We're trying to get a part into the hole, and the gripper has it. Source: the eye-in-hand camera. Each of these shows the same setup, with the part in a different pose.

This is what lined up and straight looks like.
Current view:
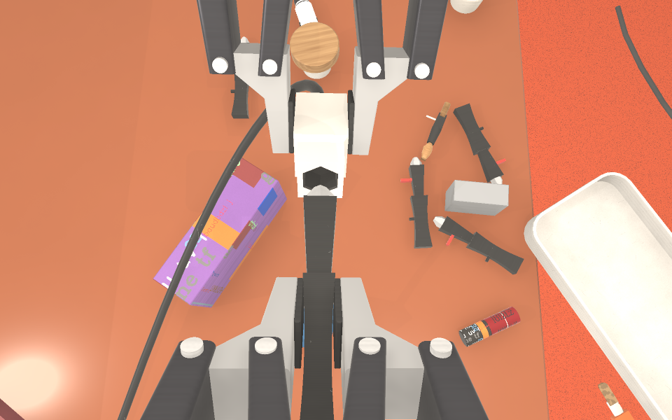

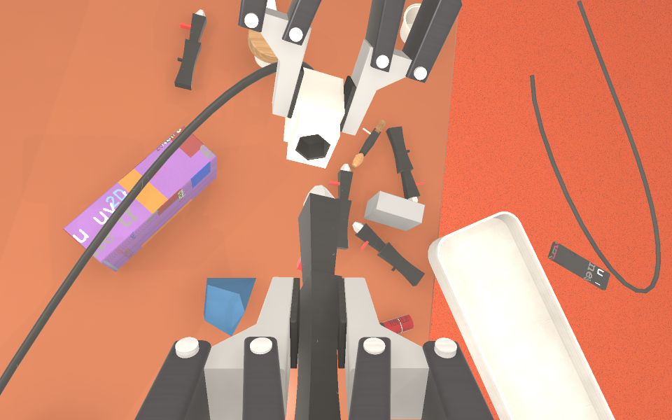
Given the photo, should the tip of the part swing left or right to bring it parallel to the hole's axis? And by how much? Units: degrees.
0°

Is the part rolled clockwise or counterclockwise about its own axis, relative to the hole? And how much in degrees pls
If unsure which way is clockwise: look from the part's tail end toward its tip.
Clockwise, 1°

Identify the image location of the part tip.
(319, 189)

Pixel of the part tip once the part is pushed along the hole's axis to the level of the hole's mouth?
(320, 139)

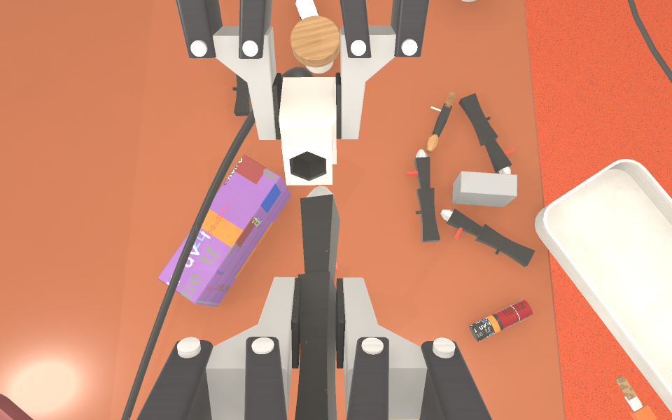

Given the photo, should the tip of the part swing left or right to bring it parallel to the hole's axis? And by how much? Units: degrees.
0°

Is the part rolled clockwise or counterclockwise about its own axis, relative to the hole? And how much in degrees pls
Counterclockwise, 10°

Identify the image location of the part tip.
(321, 189)

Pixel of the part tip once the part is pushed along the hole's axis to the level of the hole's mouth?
(321, 182)

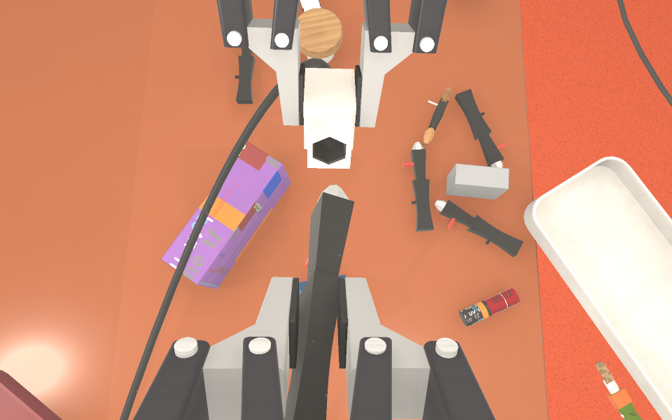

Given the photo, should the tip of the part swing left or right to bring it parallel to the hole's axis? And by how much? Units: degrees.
Left, 6°

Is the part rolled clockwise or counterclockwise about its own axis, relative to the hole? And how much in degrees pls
Clockwise, 17°

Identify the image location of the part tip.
(334, 189)

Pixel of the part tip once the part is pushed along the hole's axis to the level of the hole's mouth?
(334, 152)

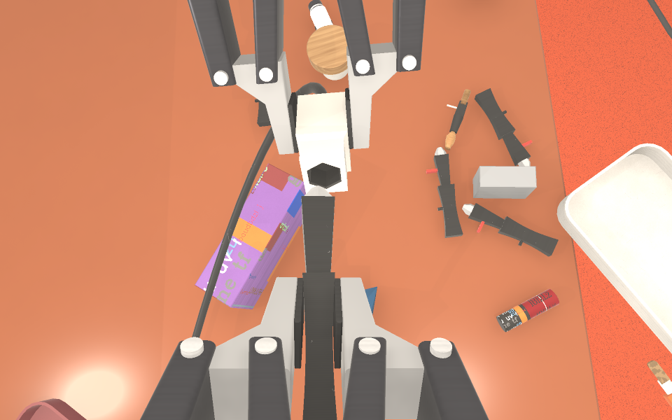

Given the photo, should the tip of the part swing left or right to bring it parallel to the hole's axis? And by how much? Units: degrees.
Right, 1°

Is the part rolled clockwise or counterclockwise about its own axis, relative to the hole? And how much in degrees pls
Clockwise, 7°

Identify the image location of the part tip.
(317, 190)

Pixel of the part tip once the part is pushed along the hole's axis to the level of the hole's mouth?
(318, 165)

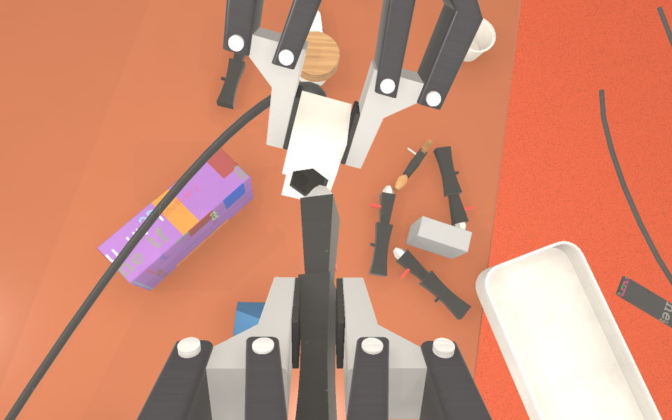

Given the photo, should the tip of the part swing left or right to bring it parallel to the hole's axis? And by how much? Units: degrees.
Right, 6°

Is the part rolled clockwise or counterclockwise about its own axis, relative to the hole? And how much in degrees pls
Counterclockwise, 24°

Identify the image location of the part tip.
(320, 189)

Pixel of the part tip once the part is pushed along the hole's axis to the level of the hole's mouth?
(320, 188)

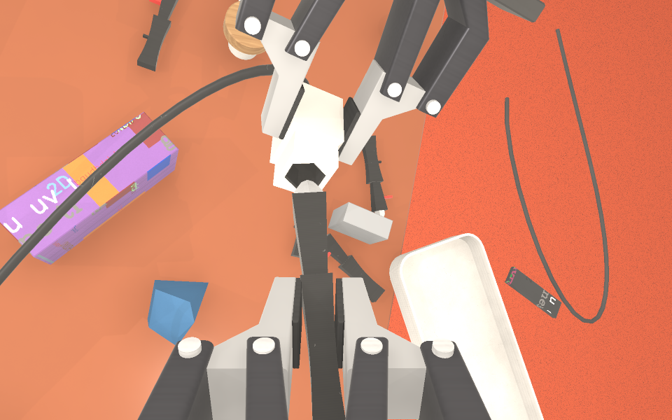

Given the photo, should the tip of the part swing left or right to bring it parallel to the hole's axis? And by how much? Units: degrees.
Right, 6°

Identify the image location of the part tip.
(307, 184)

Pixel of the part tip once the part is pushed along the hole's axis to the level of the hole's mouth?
(307, 179)

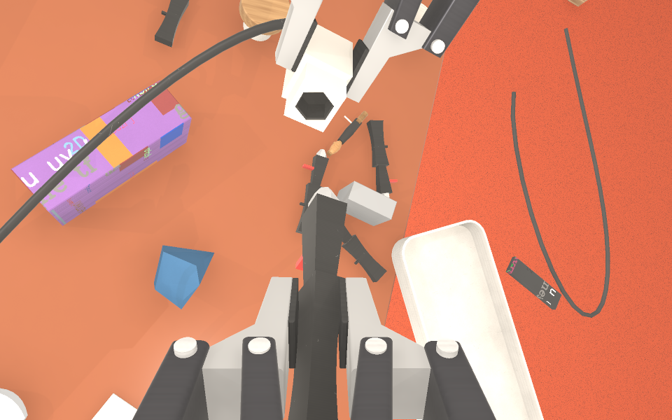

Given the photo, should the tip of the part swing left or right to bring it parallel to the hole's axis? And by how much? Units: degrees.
0°

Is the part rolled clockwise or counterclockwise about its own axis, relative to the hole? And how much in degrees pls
Counterclockwise, 3°

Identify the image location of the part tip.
(325, 191)

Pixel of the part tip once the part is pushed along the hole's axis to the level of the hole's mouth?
(328, 139)
